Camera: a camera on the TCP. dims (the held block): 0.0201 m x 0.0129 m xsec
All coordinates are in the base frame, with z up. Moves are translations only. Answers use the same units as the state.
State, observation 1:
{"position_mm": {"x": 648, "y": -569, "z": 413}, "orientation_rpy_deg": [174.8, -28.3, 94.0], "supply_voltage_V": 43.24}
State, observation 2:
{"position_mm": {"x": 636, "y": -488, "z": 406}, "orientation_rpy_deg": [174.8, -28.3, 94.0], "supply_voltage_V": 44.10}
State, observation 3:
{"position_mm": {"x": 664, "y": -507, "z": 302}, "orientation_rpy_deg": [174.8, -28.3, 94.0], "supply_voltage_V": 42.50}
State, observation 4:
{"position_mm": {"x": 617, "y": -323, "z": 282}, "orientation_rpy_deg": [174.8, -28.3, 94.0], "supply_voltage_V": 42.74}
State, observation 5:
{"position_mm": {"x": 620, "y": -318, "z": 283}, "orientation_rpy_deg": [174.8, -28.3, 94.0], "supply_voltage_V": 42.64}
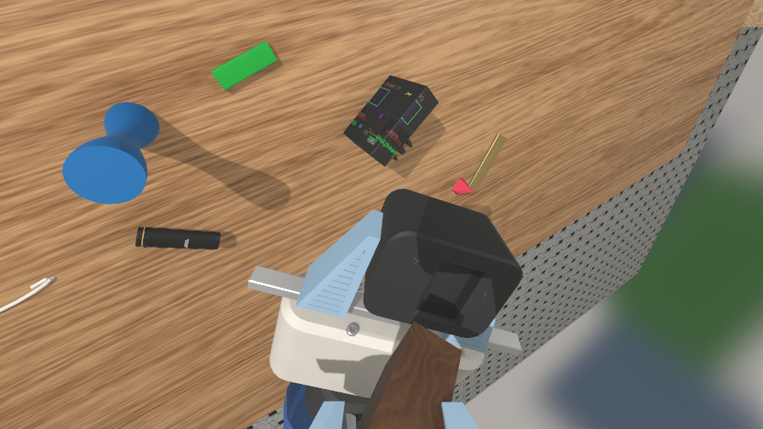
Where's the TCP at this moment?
{"x": 620, "y": -318, "z": 283}

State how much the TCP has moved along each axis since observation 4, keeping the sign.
{"x": 3, "y": 5, "z": 1}

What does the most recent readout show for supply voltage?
42.64 V

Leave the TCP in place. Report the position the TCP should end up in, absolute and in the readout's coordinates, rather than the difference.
{"x": 620, "y": -318, "z": 283}
